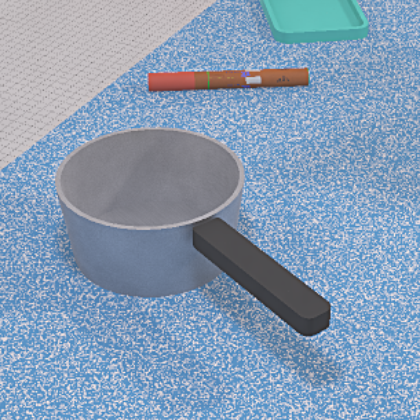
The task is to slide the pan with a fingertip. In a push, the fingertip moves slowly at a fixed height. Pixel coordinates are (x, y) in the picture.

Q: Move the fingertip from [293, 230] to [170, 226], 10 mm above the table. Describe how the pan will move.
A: It slides, and turns counterclockwise by about 15° (seen from above).
